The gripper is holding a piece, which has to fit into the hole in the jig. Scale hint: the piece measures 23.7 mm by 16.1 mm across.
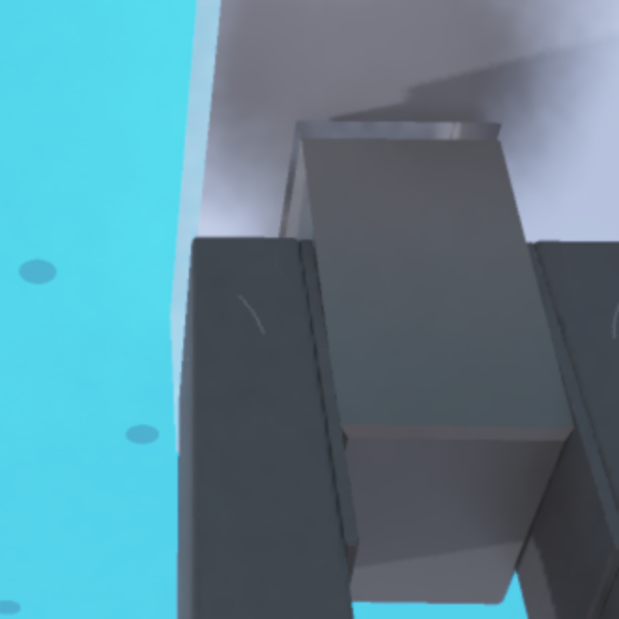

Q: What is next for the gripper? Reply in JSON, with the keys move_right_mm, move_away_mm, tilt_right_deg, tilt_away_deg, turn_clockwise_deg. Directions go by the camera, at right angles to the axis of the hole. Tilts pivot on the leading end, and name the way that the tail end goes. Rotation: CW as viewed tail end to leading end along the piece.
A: {"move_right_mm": 0.1, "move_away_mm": 0.0, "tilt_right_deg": 0, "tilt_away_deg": 0, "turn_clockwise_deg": 0}

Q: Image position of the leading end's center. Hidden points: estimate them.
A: (377, 231)

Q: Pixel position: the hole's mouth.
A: (377, 222)

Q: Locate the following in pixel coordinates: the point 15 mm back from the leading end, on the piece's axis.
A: (401, 369)

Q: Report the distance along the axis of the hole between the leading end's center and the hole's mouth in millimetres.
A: 1 mm

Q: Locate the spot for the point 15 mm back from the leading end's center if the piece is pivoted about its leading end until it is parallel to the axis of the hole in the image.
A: (401, 369)

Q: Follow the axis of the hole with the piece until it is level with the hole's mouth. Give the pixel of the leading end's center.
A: (376, 222)
